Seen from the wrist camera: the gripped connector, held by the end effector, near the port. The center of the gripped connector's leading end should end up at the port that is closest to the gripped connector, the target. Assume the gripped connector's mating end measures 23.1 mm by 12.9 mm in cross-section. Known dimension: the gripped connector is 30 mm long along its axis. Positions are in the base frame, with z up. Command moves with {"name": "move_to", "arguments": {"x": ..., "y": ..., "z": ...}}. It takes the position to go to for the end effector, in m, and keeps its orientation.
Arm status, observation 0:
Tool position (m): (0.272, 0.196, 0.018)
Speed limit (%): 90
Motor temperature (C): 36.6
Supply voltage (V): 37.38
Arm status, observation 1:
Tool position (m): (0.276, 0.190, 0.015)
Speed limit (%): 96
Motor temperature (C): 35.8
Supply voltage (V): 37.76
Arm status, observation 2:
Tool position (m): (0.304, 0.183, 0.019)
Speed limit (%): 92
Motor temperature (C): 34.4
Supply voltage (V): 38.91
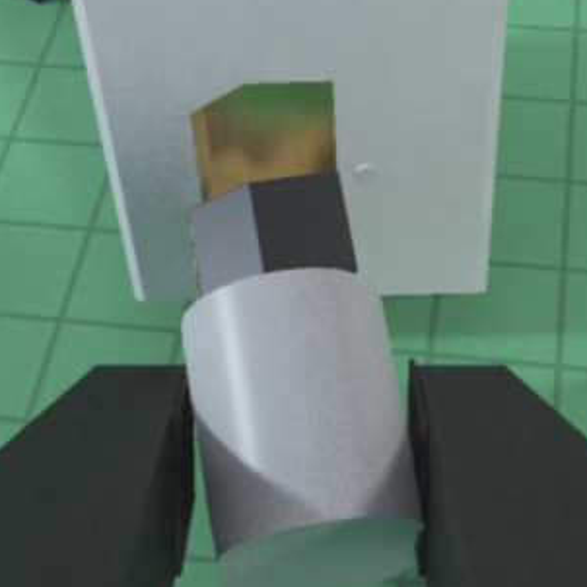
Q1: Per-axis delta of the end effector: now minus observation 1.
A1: (0.028, -0.007, 0.004)
